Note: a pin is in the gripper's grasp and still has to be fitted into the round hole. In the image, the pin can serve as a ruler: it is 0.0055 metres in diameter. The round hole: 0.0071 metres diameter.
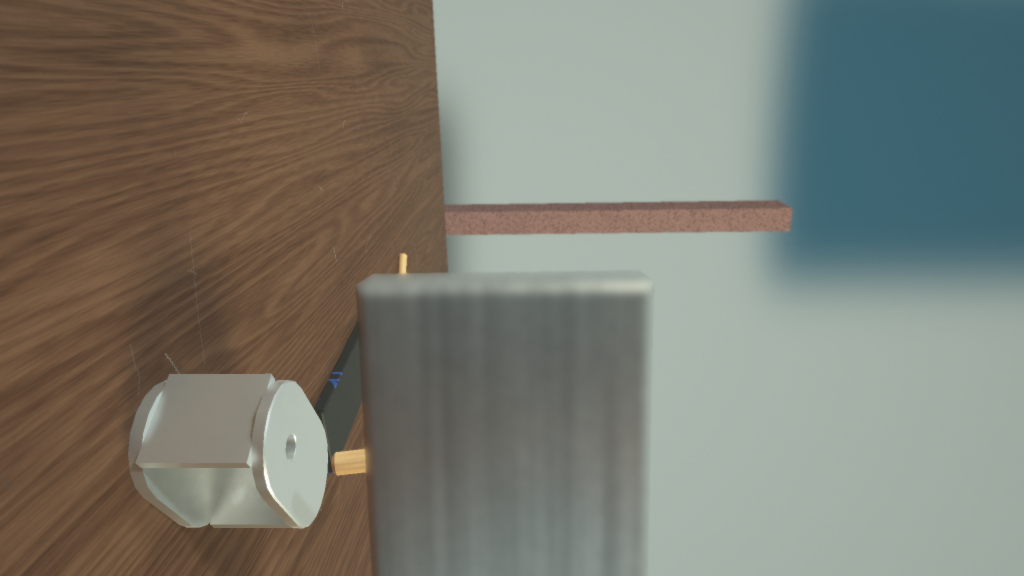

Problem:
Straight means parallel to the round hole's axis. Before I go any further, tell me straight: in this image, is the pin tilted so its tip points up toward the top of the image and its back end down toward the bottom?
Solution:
No
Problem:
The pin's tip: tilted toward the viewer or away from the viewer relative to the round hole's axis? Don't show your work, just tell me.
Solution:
toward
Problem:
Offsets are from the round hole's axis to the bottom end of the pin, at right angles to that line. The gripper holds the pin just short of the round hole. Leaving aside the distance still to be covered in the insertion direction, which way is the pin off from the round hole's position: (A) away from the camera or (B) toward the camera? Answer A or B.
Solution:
B
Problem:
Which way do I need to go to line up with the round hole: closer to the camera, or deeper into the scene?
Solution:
Deeper into the scene.
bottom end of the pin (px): (333, 464)
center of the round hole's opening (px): (291, 447)
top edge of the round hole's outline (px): (292, 433)
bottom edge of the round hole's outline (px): (290, 461)
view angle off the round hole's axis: 69.4°
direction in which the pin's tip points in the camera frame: [-0.99, 0.09, -0.09]
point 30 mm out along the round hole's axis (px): (404, 447)
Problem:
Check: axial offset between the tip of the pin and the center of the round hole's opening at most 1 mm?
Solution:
no
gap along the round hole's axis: 15 mm
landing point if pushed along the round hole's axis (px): (271, 464)
